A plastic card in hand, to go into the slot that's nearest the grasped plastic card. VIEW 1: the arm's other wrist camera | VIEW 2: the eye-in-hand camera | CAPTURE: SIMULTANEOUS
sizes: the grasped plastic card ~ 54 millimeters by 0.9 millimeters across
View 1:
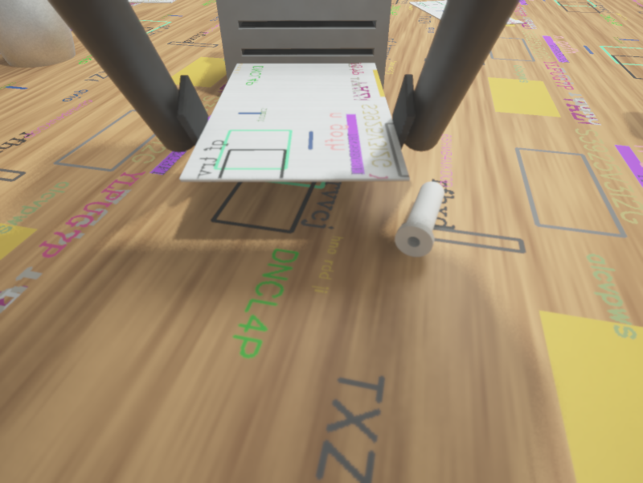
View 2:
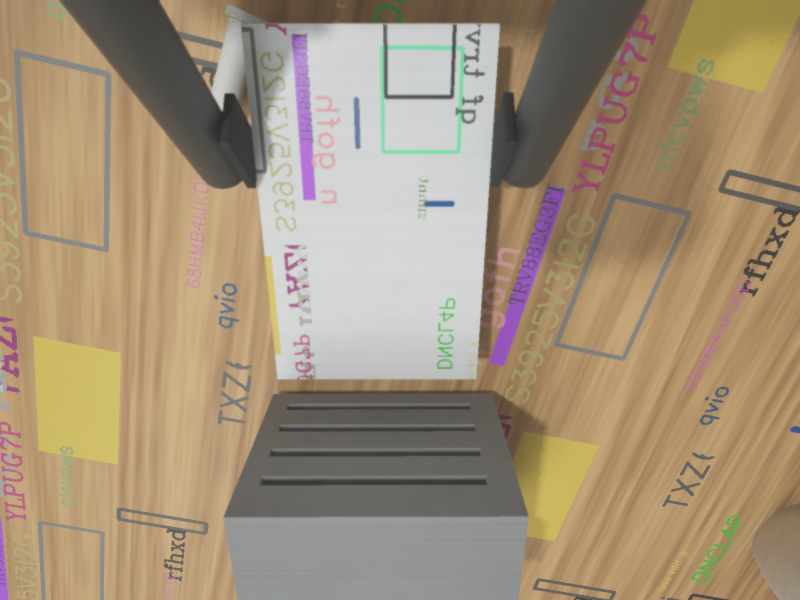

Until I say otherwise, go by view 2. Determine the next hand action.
It's lined up and straight, so guide it straight in.
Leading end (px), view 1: (305, 64)
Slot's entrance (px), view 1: (307, 52)
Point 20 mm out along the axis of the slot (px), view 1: (306, 67)
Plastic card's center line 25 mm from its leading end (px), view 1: (303, 87)
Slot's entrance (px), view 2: (377, 427)
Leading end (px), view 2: (377, 378)
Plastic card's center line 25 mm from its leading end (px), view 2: (375, 293)
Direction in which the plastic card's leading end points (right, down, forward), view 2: [0.00, 0.92, 0.38]
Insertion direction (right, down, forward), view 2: [0.00, 0.92, 0.38]
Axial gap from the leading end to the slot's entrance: 16.1 mm
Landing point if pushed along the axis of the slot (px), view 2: (378, 427)
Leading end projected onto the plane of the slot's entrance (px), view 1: (307, 52)
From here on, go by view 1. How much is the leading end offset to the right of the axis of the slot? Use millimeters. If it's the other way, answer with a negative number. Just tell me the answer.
-0.2
